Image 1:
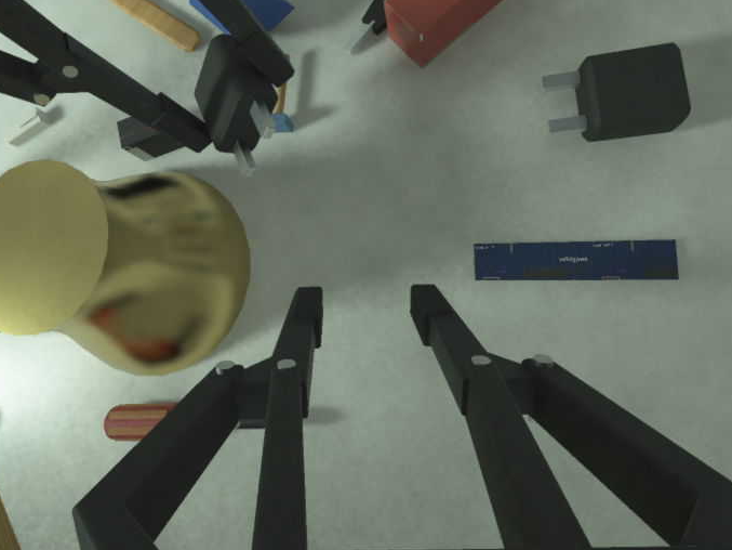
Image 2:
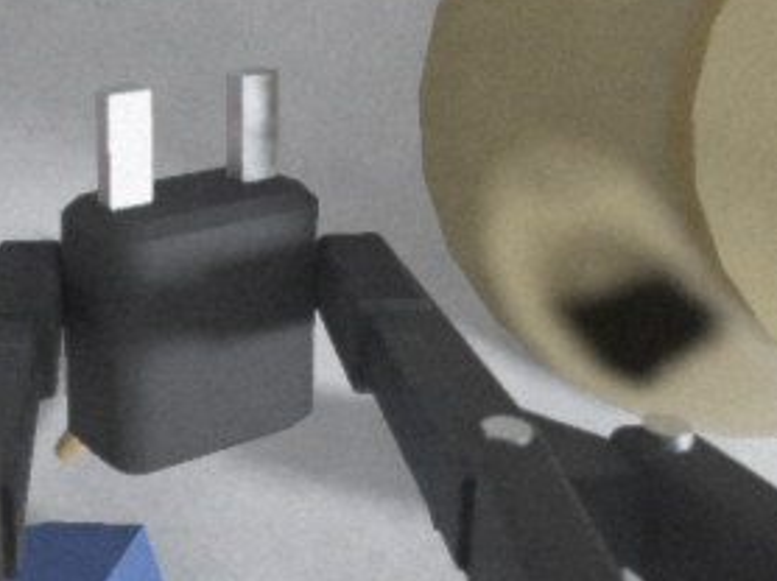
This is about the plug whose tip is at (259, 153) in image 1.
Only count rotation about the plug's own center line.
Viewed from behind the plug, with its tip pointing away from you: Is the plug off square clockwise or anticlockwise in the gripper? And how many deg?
30° clockwise

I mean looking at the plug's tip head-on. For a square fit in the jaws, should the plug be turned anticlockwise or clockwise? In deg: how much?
30° clockwise

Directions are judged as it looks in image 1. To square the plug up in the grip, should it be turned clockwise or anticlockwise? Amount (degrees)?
30° clockwise

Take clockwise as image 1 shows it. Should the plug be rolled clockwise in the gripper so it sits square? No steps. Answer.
Yes
